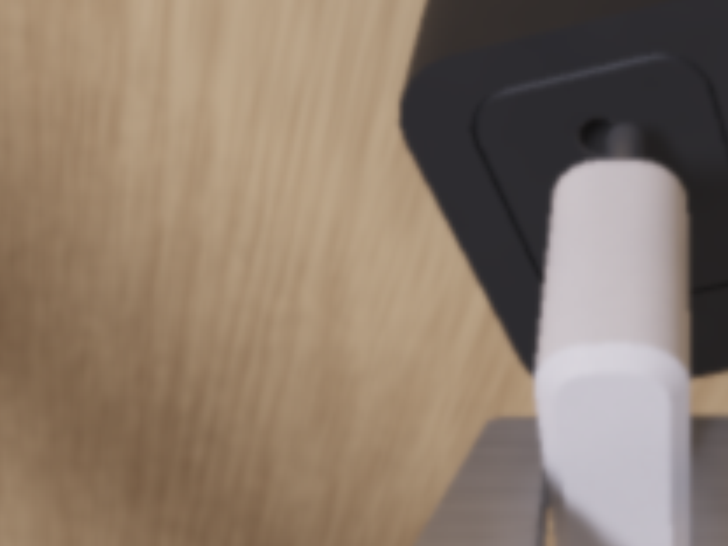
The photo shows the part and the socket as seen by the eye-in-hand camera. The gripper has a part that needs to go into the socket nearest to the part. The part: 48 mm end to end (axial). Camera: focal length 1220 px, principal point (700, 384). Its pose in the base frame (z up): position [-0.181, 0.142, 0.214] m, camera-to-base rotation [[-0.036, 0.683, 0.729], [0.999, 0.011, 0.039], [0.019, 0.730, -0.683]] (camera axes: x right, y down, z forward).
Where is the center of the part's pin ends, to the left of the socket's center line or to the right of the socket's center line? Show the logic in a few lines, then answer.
Tip at (628, 199), socket at (622, 195)
Gap along the axis ≈ 5.8 mm
Pushed straight in, it lands at (629, 171)
Its miss has a component of 6.3 px right
Scale that way ≈ 7.64 px/mm
Offset = 6.3 / 7.64 = 0.8 mm
=> right
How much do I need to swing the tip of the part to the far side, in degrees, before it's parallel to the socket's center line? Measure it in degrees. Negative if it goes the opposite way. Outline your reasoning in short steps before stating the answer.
If it were straight, the part would be seen about 38° from end-on
It's seen about 38° from end-on
Its back end leans 38 - 38 = 0°
=> 0
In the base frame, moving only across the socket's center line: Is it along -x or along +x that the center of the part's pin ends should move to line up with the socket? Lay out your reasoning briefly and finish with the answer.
Move right ≈ -0.8 mm, along [0.04, 1.00, 0.00]
Move to the far side ≈ 4.1 mm, along [1.00, -0.04, 0.00]
x: -0.8 × 0.04 + 4.1 × 1.0 = 4.1 mm
=> +x
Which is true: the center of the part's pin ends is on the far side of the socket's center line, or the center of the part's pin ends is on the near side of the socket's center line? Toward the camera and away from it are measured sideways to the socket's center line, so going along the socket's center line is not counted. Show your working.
Tip at (628, 199), socket at (622, 195)
Gap along the axis ≈ 5.8 mm
Pushed straight in, it lands at (629, 171)
Its miss has a component of 24.9 px to the near side
Scale that way ≈ 6.12 px/mm
Offset = 24.9 / 6.12 = 4.1 mm
=> near side
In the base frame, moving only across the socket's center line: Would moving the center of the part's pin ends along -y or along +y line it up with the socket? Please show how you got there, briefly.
Move right ≈ -0.8 mm, along [0.04, 1.00, 0.00]
Move to the far side ≈ 4.1 mm, along [1.00, -0.04, 0.00]
y: -0.8 × 1.0 + 4.1 × -0.04 = -1.0 mm
=> -y
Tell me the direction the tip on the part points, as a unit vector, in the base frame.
[0.00, 0.00, -1.00]
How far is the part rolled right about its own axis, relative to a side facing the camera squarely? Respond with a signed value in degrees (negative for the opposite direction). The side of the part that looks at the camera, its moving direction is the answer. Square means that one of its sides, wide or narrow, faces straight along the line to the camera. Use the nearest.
-3
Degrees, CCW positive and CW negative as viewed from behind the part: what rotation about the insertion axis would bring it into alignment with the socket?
15°
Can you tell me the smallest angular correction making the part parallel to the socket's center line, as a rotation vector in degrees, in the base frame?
[0, 0, 0]
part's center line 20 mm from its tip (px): (624, 307)
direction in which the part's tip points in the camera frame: [-0.02, -0.73, 0.68]
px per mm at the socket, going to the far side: 6.0
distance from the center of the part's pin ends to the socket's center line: 4.2 mm
